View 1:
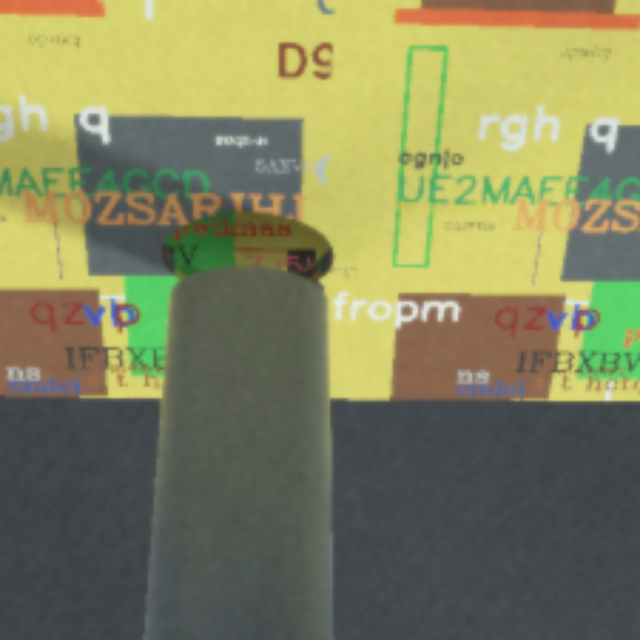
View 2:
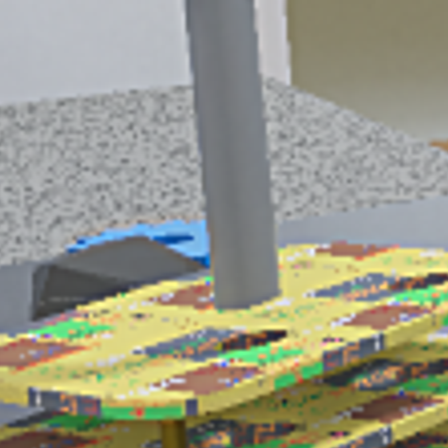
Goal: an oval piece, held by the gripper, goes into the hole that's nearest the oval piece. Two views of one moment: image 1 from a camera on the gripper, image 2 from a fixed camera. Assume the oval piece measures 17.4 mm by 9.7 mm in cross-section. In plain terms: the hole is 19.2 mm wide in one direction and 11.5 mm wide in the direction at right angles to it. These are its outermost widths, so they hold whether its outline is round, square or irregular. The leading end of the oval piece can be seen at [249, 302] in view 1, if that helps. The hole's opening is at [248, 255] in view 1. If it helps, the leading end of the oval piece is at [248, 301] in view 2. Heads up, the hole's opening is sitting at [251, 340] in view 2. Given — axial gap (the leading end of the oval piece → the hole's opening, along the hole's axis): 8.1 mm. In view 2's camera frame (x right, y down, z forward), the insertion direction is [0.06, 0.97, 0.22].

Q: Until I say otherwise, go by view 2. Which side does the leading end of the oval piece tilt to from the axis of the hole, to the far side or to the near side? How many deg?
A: 2 deg to the far side
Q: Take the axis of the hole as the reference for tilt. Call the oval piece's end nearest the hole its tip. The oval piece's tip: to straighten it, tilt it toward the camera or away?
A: Toward, by 2°.
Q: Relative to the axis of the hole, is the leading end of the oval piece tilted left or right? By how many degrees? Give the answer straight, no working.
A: 1 deg right
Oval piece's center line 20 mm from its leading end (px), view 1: [245, 428]
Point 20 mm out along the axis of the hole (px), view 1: [250, 373]
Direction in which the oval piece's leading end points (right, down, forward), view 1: [-0.03, -0.80, 0.60]
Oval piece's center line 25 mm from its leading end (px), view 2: [236, 178]
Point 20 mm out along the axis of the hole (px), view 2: [243, 242]
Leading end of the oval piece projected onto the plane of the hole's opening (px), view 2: [251, 340]
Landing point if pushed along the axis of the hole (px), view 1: [248, 256]
